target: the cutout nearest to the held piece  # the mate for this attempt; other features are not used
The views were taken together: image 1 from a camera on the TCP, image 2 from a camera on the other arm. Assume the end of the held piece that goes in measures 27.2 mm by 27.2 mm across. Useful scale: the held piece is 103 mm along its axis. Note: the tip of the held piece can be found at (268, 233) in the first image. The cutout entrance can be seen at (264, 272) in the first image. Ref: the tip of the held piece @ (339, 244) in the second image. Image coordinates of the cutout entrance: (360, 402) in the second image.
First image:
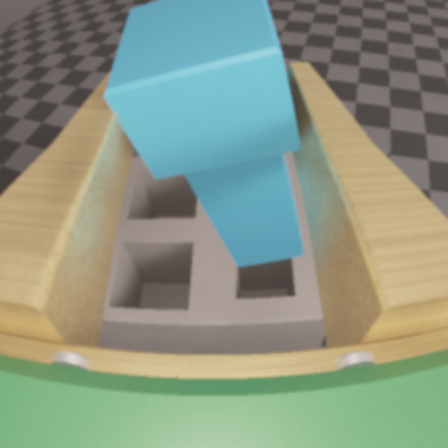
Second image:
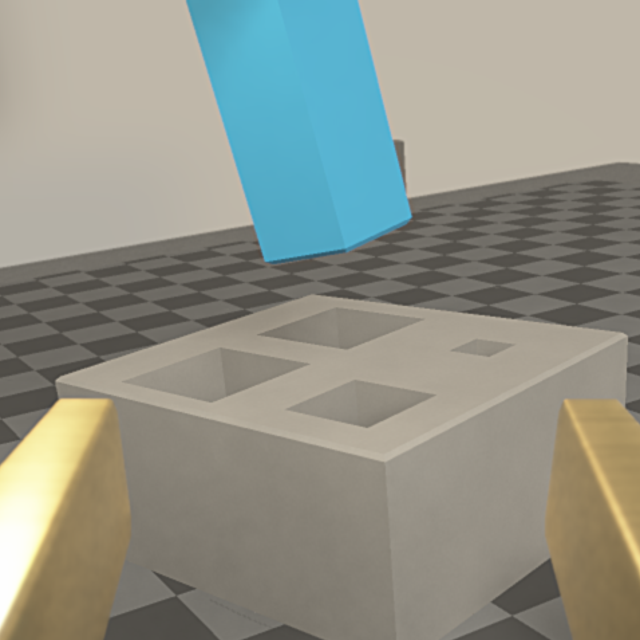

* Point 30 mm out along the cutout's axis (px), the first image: (264, 241)
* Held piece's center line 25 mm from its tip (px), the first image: (256, 203)
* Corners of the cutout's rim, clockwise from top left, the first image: (235, 250), (290, 247), (295, 296), (235, 299)
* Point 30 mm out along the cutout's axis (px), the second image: (352, 292)
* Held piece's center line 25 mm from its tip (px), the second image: (311, 142)
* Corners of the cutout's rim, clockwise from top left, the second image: (284, 409), (354, 379), (437, 394), (367, 428)
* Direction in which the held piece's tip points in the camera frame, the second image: [0.27, 0.89, 0.36]
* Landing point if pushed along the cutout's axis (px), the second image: (352, 408)
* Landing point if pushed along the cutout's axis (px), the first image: (267, 281)
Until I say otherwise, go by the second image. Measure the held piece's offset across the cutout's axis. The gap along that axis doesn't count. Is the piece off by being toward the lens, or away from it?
Toward the lens, 5 mm.
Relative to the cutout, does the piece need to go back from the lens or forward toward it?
Back from the lens, 5 mm.
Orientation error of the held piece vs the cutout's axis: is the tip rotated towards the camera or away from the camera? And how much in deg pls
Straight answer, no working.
2 deg towards
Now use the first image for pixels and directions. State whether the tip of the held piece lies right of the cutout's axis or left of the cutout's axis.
Right
